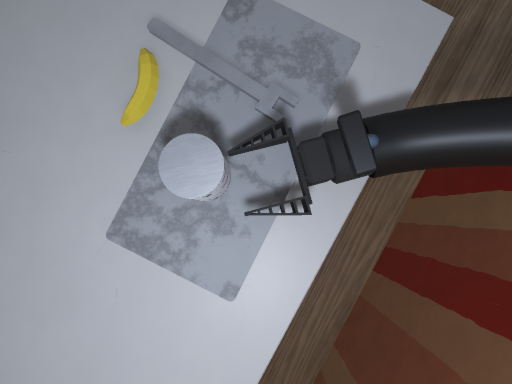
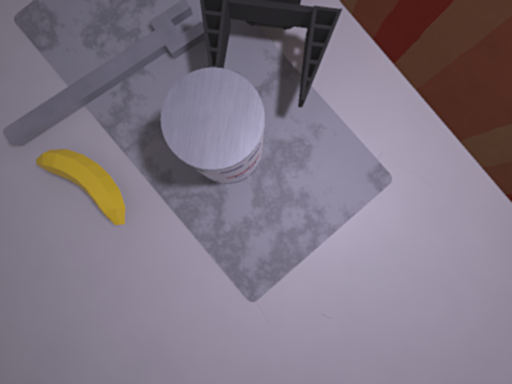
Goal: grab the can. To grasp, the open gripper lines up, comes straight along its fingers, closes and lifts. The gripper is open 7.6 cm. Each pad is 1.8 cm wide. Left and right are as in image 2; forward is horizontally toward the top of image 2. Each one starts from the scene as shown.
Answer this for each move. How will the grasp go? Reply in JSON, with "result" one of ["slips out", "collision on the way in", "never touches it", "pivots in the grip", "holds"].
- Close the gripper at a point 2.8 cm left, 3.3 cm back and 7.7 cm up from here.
{"result": "never touches it"}
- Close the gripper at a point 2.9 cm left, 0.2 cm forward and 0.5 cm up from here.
{"result": "never touches it"}
